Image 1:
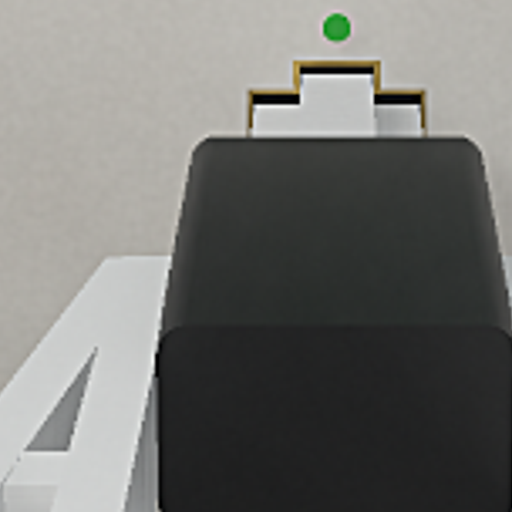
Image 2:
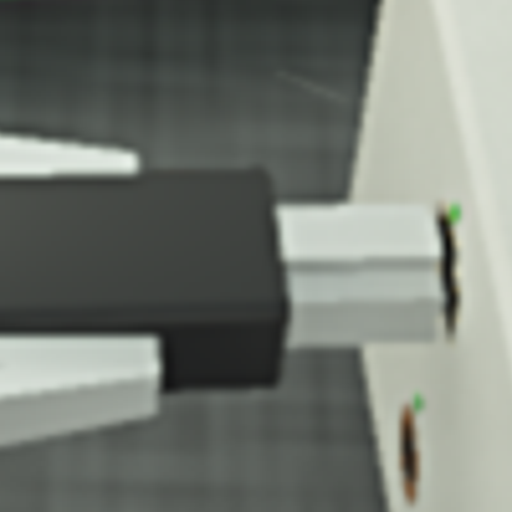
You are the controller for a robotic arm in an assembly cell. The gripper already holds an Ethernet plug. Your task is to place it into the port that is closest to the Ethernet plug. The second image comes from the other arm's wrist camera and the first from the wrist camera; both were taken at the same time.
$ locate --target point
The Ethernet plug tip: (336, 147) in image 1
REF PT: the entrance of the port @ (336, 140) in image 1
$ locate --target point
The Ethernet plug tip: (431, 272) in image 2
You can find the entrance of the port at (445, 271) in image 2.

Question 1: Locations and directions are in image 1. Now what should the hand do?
It's lined up and straight, so slide it straight in.
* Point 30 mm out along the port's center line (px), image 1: (336, 312)
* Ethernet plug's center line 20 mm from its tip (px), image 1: (336, 255)
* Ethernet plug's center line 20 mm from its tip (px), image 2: (223, 278)
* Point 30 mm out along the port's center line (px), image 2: (132, 281)
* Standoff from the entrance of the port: 1.4 mm
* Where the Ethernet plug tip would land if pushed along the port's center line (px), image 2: (445, 271)
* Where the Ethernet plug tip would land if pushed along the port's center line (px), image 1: (336, 140)
